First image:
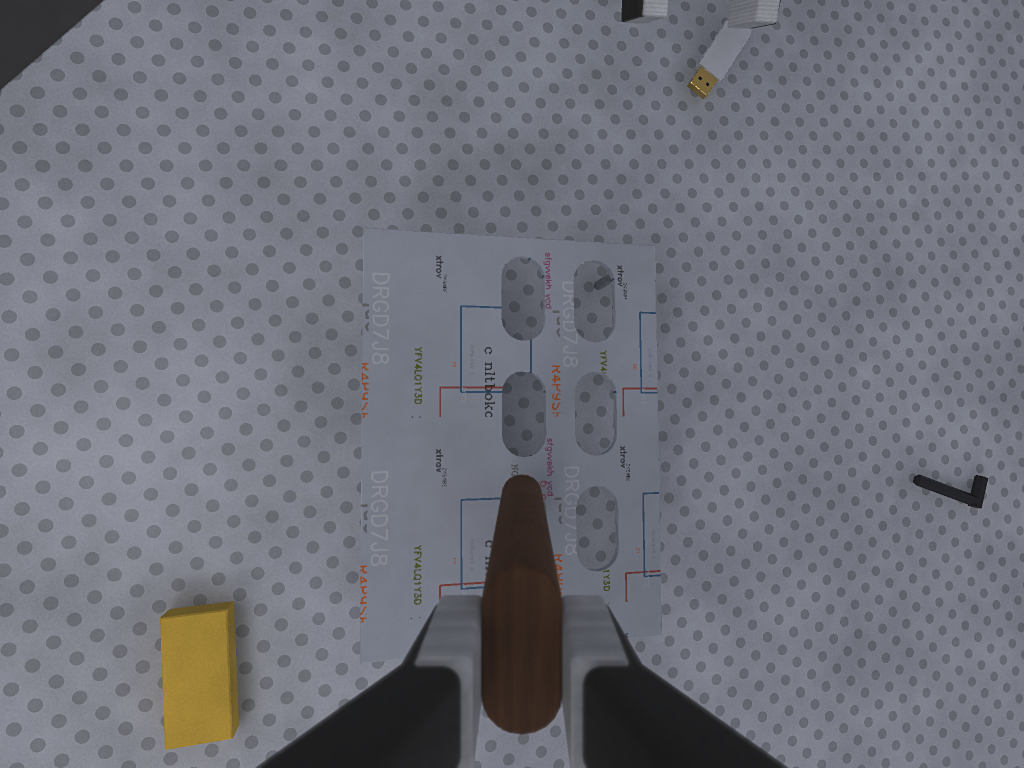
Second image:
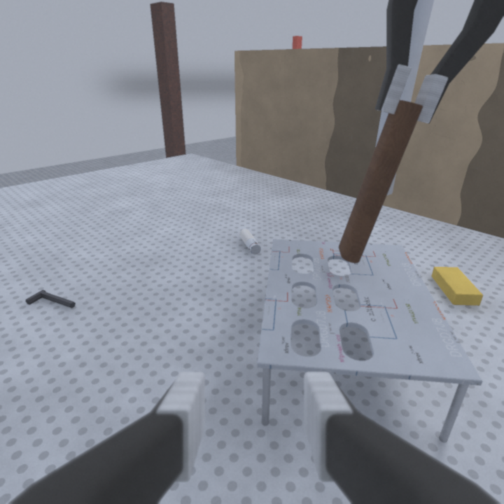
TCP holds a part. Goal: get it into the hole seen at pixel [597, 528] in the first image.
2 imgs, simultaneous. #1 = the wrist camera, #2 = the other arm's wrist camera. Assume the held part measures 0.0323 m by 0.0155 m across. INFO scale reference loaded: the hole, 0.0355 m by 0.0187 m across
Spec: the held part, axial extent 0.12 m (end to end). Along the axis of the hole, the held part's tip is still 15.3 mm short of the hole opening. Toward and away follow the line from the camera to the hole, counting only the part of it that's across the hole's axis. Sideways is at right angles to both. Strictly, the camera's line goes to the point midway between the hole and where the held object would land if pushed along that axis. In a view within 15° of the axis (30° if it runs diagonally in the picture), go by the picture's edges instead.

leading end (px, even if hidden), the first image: [521, 516]
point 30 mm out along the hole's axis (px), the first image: [625, 541]
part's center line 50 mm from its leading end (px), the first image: [521, 551]
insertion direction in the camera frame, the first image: [-0.22, 0.06, 0.97]
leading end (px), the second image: [348, 254]
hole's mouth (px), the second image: [302, 263]
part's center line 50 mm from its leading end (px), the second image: [370, 197]
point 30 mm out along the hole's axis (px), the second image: [305, 231]
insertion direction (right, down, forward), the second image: [-0.01, 0.89, 0.46]
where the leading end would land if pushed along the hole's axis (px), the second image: [346, 270]
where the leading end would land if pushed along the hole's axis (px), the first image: [513, 510]
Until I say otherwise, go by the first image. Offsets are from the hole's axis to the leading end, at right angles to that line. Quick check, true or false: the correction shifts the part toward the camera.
False
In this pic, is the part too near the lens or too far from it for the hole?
Too near
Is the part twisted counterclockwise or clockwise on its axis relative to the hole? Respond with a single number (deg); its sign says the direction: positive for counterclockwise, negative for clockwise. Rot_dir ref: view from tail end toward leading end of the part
0
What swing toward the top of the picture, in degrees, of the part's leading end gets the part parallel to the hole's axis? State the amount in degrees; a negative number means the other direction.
-9
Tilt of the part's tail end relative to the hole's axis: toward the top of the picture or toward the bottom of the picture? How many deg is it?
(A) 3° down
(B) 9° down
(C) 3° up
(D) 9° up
B
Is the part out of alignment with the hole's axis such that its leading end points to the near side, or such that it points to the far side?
far side
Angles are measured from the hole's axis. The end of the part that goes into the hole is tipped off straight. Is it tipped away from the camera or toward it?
away
